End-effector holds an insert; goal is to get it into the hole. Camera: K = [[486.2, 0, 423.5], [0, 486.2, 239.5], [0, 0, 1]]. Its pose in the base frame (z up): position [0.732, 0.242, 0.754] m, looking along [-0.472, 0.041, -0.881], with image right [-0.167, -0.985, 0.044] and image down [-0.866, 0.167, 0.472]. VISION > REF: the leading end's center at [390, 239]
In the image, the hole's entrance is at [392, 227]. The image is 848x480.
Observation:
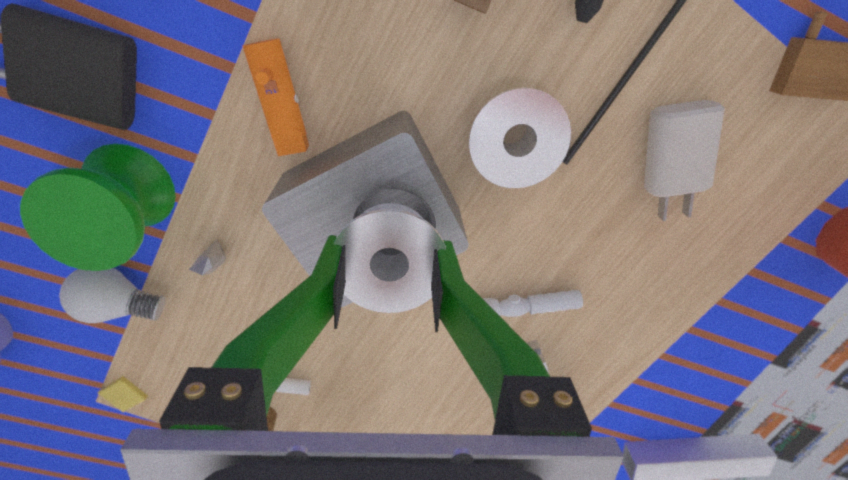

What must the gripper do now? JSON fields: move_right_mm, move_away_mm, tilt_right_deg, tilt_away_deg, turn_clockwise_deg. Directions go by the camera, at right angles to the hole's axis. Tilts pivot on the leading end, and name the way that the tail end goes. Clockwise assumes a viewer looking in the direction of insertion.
{"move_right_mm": 0.6, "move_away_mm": 0.2, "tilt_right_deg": 0, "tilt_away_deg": 0, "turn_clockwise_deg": 0}
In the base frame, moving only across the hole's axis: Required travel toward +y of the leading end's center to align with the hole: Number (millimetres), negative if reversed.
-0.5
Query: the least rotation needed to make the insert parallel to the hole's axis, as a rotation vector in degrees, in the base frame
[0, 0, 0]
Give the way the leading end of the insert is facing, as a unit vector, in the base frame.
[0.00, 0.00, -1.00]
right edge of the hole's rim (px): [432, 229]
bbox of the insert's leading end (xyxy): [350, 203, 430, 273]
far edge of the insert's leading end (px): [389, 273]
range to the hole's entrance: 21.4 cm
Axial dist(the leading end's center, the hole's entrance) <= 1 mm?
no
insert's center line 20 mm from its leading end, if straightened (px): [389, 264]
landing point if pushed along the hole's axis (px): [391, 227]
